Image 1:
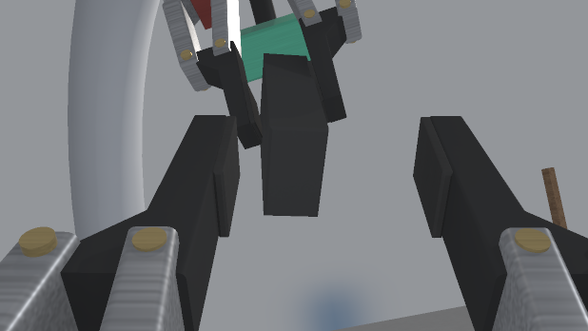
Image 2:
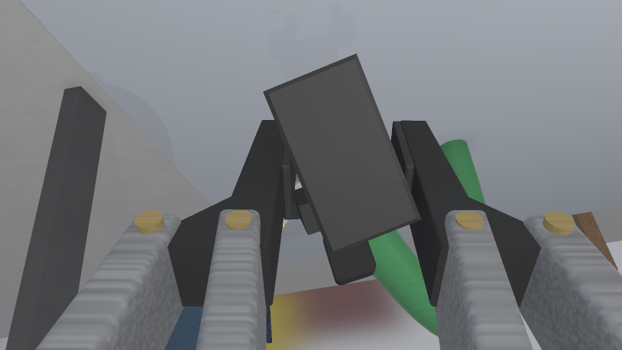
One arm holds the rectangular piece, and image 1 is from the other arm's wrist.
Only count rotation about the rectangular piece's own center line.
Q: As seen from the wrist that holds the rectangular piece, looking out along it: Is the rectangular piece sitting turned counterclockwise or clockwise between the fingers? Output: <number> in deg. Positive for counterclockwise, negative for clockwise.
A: 22

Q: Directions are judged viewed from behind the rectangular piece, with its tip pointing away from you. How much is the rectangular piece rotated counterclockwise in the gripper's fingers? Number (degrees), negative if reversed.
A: 22

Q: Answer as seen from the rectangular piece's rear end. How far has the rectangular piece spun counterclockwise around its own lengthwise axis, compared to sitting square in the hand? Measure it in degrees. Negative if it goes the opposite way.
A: 22

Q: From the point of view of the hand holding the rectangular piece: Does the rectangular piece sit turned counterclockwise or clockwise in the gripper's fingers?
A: Counterclockwise
